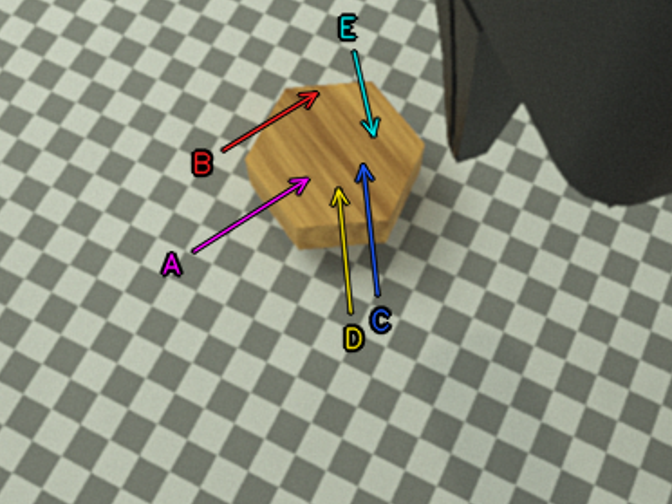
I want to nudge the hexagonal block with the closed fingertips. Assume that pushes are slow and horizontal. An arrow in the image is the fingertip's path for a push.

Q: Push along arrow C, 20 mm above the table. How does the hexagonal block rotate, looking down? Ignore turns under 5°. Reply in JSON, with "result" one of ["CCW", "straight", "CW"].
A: {"result": "CCW"}

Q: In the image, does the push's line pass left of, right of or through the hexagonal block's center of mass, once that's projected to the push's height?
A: Right of it

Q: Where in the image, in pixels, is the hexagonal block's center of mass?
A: (335, 164)

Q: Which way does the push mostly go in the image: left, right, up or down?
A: up
